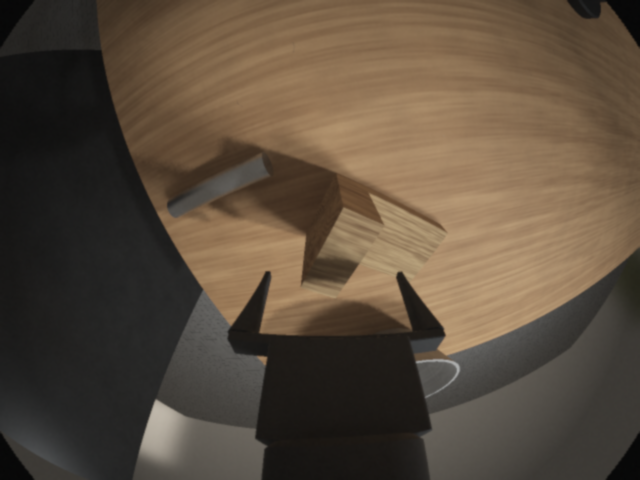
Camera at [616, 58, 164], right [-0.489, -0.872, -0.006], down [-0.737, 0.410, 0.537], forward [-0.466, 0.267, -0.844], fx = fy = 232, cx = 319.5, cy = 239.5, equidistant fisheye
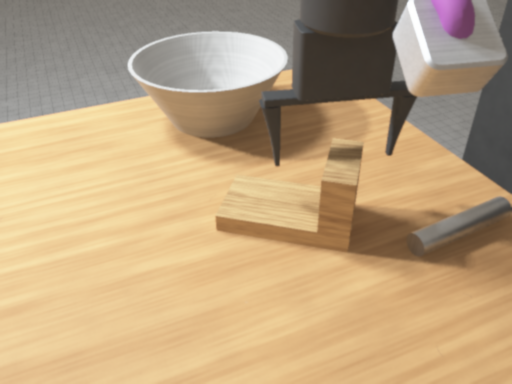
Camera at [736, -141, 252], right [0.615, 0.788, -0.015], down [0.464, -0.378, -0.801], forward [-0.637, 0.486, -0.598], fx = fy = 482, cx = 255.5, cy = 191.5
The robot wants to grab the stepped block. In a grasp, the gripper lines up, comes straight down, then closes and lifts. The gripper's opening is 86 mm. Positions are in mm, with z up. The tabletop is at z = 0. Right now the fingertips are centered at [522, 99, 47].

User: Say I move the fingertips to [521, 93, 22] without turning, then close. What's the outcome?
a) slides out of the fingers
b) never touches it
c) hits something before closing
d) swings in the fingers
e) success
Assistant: e

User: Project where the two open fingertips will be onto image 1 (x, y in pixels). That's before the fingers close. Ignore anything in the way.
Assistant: [284, 250] and [396, 251]

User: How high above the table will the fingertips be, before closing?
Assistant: 22 mm
